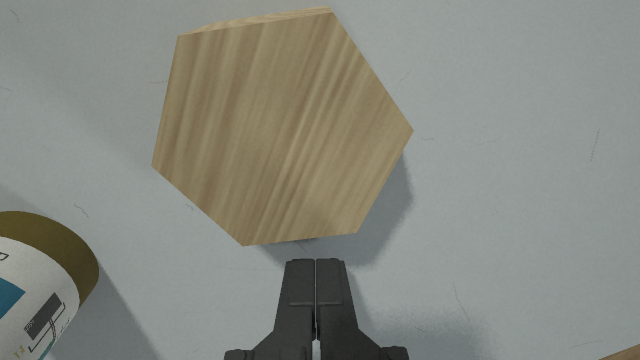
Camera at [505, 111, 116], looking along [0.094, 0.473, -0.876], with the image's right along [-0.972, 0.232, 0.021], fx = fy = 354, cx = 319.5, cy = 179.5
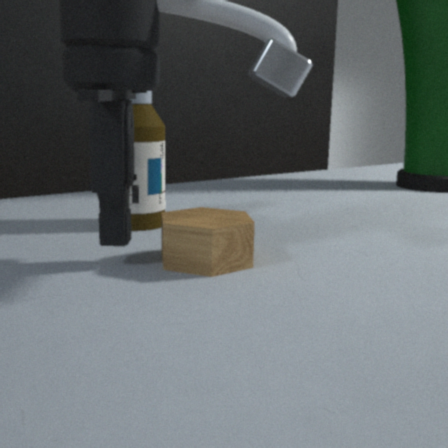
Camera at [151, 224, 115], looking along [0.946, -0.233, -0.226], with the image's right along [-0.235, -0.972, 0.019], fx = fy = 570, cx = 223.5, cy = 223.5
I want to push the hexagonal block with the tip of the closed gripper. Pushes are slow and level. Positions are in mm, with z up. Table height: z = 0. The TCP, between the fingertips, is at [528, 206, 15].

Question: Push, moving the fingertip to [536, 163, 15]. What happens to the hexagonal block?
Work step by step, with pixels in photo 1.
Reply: The push goes from [315, 276] to [259, 186].
In photo 1, it goes mostly up.
The center of mass is at [284, 127].
The push's line passes left of the center of mass.
Pushing up, left of the center of mass, turns it clockwise.
Answer: It slides, and turns clockwise by about 15° (seen from above).
